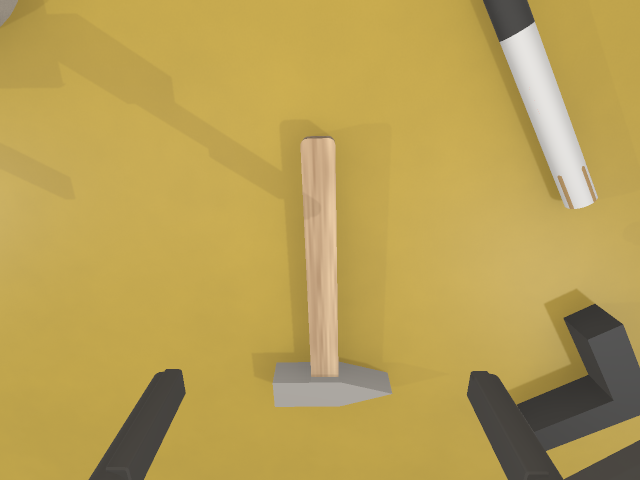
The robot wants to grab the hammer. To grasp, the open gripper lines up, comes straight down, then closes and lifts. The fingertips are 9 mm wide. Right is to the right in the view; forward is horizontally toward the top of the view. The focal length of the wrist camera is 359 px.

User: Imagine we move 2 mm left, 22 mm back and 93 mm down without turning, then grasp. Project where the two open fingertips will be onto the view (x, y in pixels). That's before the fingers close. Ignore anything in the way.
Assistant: (238, 305) and (406, 306)

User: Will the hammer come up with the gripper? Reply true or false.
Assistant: true
